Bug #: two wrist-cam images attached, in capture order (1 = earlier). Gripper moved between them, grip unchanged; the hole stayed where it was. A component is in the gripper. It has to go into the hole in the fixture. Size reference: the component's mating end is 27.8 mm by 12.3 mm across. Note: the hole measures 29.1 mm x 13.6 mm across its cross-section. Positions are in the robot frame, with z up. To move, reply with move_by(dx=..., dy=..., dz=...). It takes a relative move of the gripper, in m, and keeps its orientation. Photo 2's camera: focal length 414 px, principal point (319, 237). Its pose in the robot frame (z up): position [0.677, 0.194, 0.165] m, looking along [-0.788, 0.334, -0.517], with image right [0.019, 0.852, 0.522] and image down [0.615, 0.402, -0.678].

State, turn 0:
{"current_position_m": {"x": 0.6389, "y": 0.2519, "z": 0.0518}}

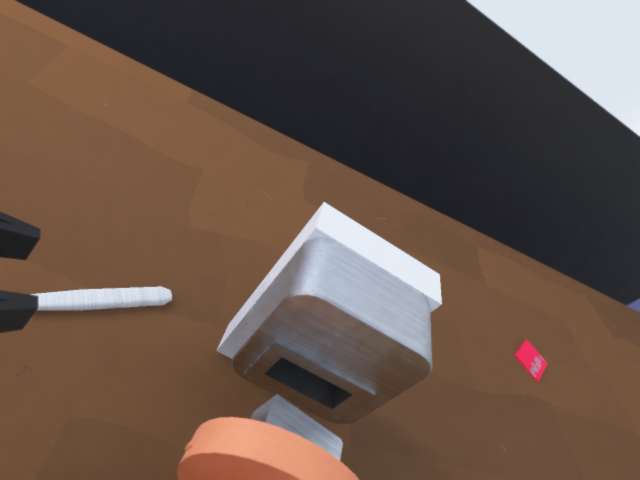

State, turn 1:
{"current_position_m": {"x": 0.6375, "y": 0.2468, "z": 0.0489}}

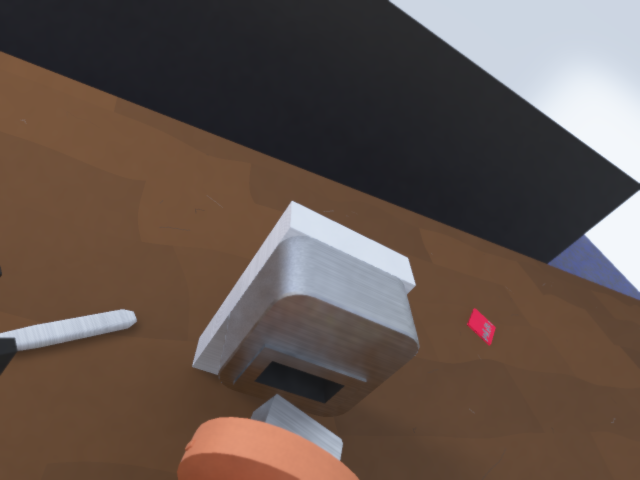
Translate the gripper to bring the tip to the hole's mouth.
move_by(dx=-0.0145, dy=0.0000, dz=0.0002)

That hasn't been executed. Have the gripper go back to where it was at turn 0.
move_by(dx=0.0014, dy=0.0051, dz=0.0029)
